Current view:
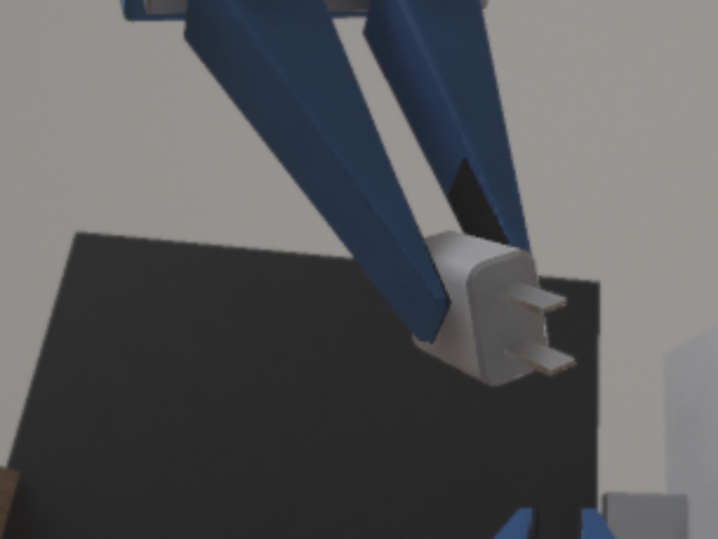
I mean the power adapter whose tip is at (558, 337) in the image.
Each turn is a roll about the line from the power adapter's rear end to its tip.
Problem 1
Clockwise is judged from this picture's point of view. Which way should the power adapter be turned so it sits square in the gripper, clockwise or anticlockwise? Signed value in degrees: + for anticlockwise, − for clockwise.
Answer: -6
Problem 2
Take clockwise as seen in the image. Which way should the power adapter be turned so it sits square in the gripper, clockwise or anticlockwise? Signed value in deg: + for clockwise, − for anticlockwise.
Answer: 6
